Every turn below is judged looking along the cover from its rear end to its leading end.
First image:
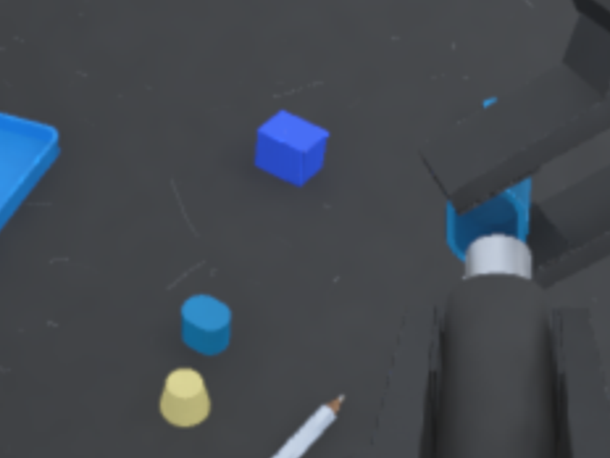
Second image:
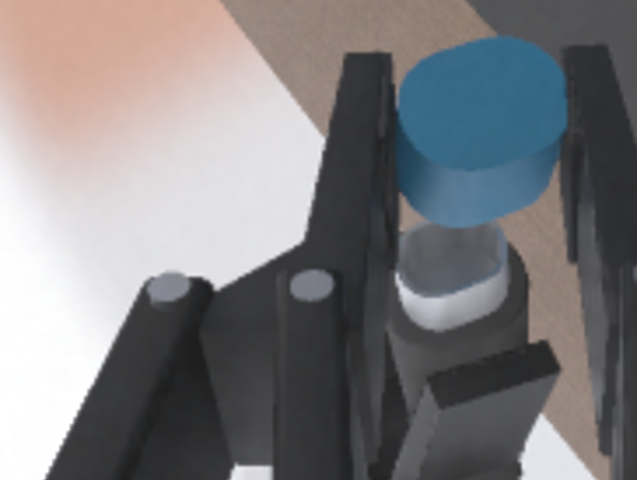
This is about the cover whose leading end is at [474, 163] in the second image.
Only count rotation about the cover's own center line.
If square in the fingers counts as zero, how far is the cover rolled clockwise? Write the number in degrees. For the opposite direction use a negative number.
-21
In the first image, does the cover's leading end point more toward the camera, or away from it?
Toward
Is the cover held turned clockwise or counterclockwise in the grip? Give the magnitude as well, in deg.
Counterclockwise, 21°
